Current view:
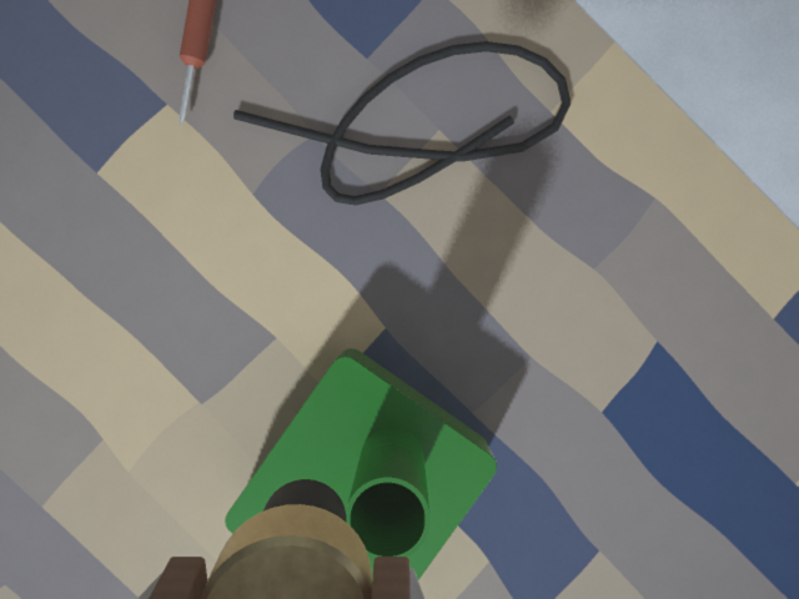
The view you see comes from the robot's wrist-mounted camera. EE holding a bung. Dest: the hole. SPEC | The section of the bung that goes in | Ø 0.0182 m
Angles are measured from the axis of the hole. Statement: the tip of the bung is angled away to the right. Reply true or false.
false

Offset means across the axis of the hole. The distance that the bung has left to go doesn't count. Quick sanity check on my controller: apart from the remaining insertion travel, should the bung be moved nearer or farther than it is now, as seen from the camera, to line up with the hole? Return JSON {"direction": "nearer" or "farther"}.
{"direction": "farther"}

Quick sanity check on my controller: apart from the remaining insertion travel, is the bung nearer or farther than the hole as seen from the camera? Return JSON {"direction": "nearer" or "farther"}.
{"direction": "nearer"}
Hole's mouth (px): [387, 519]
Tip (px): [304, 520]
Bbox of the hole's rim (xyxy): [350, 482, 425, 556]
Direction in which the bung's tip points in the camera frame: [-0.10, -0.03, 0.99]
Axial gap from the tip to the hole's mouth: 26.9 mm
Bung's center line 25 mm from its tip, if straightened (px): [277, 584]
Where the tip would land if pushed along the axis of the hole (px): [323, 475]
